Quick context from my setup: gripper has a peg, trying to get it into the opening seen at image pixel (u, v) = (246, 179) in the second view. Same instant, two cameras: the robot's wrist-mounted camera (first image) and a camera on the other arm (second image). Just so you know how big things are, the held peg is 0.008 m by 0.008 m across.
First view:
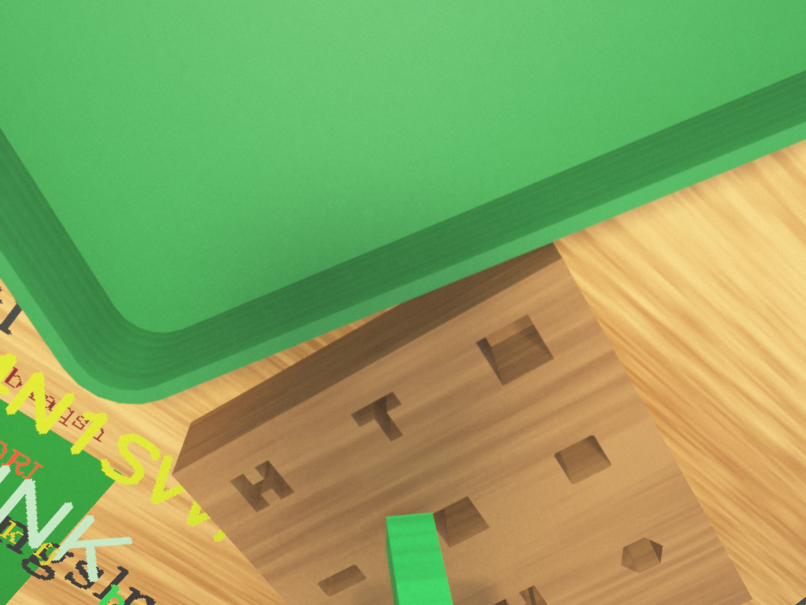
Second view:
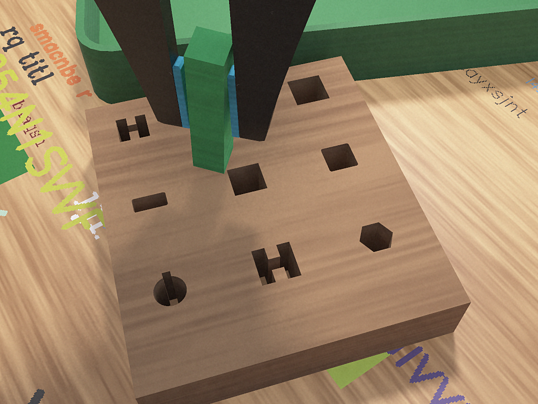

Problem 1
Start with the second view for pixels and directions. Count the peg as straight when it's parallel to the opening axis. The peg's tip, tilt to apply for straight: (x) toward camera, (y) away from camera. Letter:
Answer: x
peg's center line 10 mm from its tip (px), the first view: (417, 577)
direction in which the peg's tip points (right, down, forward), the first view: [-0.13, -0.50, 0.85]
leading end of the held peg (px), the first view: (408, 531)
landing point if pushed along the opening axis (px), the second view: (214, 166)

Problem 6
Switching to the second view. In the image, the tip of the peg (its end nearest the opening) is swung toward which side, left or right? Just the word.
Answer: left
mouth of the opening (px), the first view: (458, 522)
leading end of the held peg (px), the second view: (213, 156)
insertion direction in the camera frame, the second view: [0.00, 0.58, 0.82]
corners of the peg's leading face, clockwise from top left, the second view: (202, 139), (233, 147), (224, 173), (193, 165)
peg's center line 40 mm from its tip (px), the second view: (209, 49)

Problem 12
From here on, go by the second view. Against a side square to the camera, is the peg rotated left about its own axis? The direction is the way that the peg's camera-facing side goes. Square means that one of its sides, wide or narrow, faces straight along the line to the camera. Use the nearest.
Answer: yes

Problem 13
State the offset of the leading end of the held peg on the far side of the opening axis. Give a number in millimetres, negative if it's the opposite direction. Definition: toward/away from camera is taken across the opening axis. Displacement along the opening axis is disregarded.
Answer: 4.8

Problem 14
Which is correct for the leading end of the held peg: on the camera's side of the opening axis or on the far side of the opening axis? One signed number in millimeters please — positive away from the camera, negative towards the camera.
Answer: 4.8
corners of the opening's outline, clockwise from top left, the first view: (426, 516), (467, 496), (490, 527), (449, 547)

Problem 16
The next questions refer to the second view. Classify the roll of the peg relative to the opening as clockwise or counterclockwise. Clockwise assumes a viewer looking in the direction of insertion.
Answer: clockwise

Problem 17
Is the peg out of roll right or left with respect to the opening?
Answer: left
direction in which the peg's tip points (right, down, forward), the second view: [-0.06, 0.46, 0.88]
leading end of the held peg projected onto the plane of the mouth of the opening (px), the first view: (407, 515)
